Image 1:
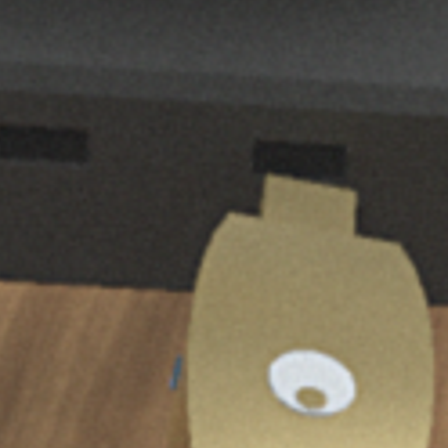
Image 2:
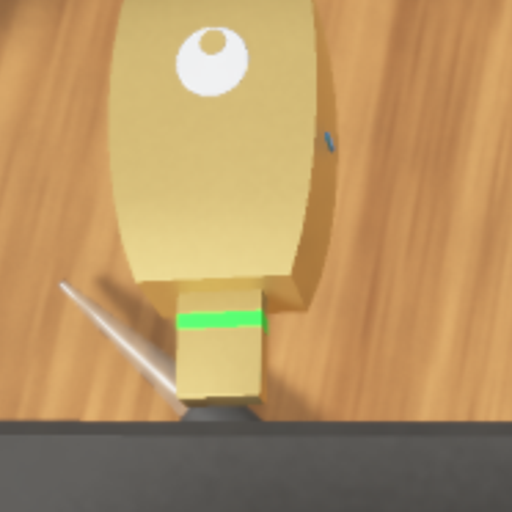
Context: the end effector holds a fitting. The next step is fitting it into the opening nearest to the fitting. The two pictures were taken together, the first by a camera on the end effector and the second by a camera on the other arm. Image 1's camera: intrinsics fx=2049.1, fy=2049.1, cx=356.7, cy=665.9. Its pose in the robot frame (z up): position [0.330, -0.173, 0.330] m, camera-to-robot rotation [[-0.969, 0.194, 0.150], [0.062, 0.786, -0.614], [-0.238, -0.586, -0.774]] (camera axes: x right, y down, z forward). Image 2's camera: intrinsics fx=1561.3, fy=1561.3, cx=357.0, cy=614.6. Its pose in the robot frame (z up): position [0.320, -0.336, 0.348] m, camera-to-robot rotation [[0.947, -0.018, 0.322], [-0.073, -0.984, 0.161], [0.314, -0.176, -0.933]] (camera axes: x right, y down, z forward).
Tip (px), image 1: (307, 196)
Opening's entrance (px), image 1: (300, 161)
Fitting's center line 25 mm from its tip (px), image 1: (295, 427)
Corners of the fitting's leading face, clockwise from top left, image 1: (266, 174), (355, 190), (347, 218), (260, 202)
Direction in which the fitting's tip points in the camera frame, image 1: [0.02, -0.78, 0.62]
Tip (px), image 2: (221, 401)
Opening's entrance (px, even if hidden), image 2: (229, 434)
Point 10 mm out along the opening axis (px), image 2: (229, 312)
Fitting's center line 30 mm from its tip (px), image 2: (228, 55)
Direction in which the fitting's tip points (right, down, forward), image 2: [-0.01, 0.99, -0.16]
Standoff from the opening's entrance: 3 mm
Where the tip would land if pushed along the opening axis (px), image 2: (221, 437)
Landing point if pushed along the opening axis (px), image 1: (308, 174)
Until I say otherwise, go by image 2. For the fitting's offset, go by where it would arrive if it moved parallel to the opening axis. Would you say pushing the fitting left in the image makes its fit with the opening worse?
Yes
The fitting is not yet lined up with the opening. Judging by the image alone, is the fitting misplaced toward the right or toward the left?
Toward the left
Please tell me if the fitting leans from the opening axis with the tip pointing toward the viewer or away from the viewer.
Toward
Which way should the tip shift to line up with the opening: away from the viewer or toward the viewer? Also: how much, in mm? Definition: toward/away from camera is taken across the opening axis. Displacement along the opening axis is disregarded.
Toward, 1 mm
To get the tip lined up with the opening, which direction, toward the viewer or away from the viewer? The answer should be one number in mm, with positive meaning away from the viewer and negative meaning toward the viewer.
-1
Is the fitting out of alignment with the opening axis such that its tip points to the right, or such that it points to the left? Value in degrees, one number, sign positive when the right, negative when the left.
-1
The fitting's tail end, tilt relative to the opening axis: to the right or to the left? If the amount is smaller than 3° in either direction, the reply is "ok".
ok
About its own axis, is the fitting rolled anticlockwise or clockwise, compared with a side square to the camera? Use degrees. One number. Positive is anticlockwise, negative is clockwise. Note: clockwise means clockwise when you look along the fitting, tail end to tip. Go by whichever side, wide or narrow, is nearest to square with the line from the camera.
-13
